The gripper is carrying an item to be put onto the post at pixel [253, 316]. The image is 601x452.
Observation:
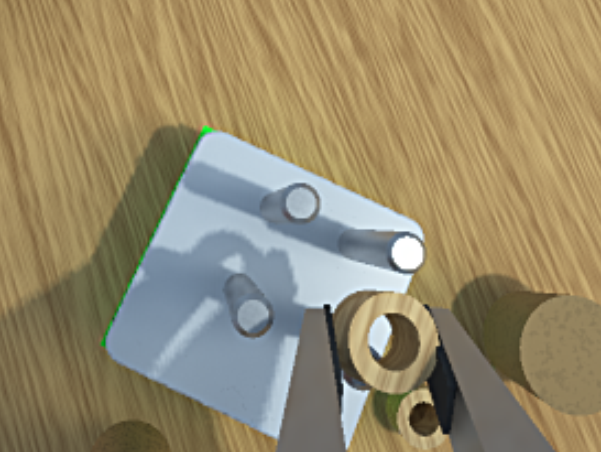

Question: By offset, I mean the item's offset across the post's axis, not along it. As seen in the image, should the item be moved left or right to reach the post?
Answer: Left

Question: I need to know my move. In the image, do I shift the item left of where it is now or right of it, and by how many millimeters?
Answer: Left of it, 22.5 mm

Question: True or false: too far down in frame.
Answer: True

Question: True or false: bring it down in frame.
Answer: False

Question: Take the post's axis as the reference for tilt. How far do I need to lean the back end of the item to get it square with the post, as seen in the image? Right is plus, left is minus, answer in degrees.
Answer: -6°

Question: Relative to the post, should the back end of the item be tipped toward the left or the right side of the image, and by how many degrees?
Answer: Toward the left side, 6 degrees

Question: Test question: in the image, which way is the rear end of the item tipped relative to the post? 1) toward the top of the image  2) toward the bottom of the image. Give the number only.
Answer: 1
